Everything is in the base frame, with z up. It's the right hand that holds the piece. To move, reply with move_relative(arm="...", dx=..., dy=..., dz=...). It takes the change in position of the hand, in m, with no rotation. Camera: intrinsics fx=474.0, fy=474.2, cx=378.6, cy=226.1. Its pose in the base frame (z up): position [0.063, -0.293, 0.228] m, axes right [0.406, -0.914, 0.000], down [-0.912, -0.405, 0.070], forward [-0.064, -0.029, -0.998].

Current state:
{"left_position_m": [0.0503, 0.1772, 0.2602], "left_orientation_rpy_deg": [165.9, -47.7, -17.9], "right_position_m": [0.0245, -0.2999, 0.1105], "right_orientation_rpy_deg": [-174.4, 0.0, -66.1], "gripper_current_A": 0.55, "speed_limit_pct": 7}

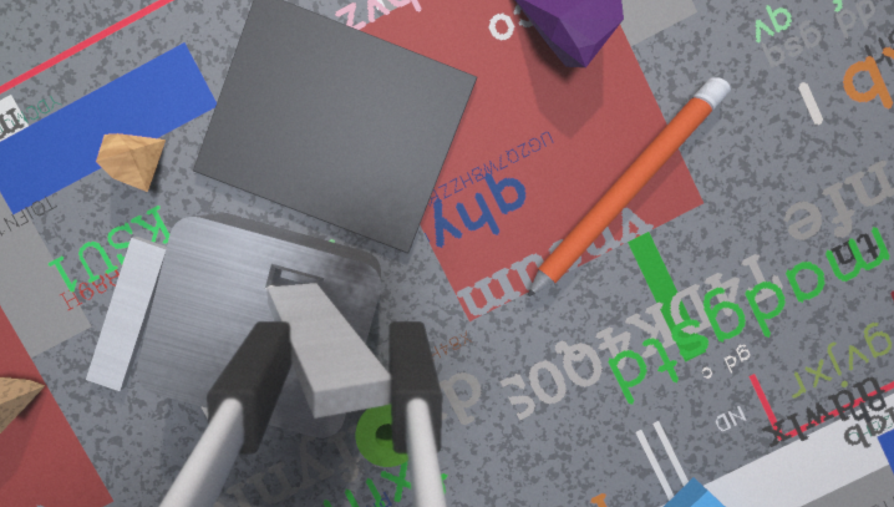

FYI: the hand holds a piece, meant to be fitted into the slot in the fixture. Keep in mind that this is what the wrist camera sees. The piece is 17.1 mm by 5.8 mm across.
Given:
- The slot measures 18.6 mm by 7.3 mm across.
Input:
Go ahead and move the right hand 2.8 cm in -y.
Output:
move_relative(arm="right", dx=0.0000, dy=-0.0280, dz=0.0000)
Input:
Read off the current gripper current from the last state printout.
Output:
0.55 A
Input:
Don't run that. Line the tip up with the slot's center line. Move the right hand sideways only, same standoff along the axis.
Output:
move_relative(arm="right", dx=-0.0031, dy=0.0030, dz=0.0000)
